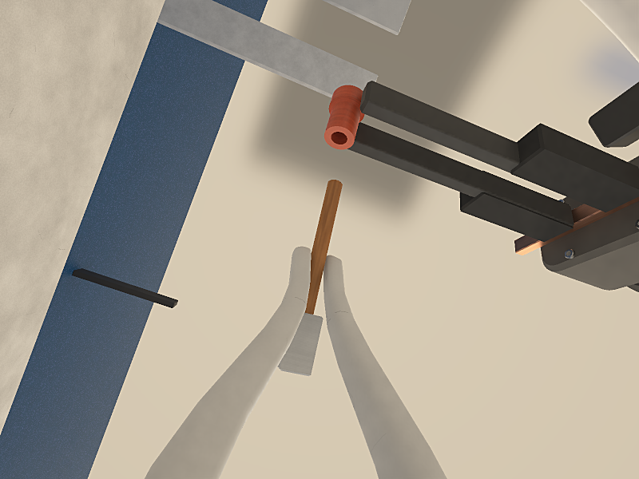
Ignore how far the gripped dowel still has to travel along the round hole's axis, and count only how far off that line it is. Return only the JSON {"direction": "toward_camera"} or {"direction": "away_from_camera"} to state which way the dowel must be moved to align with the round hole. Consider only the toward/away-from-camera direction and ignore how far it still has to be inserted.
{"direction": "away_from_camera"}
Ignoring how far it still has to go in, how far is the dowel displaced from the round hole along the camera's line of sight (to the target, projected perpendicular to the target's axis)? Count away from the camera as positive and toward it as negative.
-3 mm
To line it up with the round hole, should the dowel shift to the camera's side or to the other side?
the other side
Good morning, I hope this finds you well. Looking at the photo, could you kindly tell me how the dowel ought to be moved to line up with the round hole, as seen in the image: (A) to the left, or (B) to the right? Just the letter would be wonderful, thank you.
A
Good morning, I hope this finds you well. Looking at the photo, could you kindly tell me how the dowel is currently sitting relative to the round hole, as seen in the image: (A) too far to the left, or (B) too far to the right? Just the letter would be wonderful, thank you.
B
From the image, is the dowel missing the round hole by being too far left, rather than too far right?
No
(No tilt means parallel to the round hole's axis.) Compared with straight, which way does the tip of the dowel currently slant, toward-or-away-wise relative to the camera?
Toward the camera
